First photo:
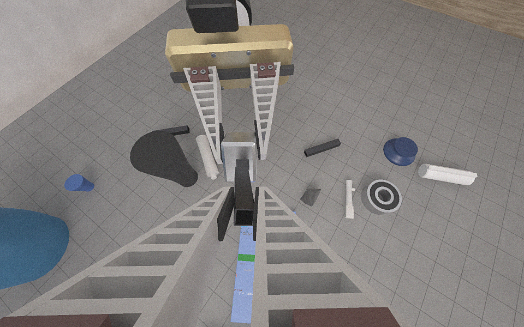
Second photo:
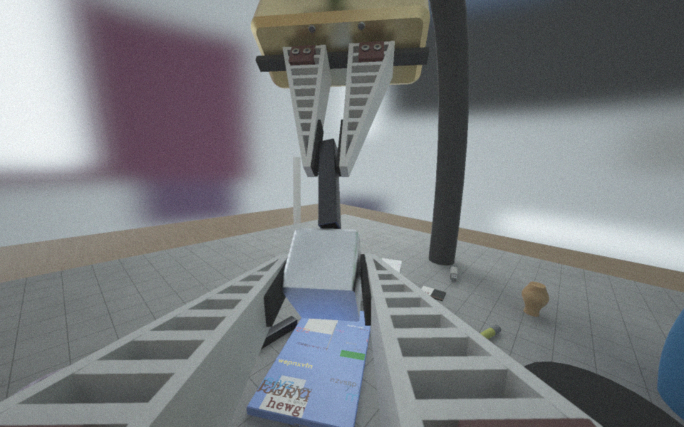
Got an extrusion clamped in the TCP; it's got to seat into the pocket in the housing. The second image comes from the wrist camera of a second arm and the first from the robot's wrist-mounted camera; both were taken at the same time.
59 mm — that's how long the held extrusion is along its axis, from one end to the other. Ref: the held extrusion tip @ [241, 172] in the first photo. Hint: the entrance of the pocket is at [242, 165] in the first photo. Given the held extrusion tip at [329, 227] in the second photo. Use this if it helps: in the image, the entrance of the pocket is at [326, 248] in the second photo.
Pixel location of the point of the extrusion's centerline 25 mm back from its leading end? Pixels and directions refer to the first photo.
[242, 187]

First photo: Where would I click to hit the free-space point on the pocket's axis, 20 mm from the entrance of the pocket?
[240, 177]

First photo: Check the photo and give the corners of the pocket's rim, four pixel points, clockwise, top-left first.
[235, 159], [248, 159], [249, 170], [236, 170]

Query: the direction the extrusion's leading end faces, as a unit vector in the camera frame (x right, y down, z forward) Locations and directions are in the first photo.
[-0.16, -0.34, 0.93]

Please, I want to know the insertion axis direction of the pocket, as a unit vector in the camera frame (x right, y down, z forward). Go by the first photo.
[-0.03, -0.47, 0.88]

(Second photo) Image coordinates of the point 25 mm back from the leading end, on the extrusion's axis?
[329, 188]

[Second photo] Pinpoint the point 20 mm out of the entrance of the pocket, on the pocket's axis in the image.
[331, 216]

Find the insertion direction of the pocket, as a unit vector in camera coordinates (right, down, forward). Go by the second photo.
[-0.08, 0.79, -0.61]

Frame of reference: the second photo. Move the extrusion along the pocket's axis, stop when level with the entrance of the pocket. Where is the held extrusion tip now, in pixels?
[326, 248]

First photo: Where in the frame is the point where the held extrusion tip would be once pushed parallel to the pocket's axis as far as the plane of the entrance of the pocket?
[242, 165]

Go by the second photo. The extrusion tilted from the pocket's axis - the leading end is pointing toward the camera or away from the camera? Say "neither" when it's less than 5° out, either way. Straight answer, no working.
away

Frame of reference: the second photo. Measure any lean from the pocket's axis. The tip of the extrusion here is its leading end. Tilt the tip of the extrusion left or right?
Left

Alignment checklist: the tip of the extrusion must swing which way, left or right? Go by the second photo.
left

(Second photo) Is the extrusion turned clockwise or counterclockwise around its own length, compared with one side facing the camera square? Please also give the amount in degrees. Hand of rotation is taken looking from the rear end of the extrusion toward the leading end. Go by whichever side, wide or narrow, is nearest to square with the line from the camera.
clockwise, 16°

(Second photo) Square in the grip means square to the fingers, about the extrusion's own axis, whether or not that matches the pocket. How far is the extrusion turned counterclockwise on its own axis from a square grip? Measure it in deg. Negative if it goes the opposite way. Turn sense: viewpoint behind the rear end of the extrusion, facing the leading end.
-8
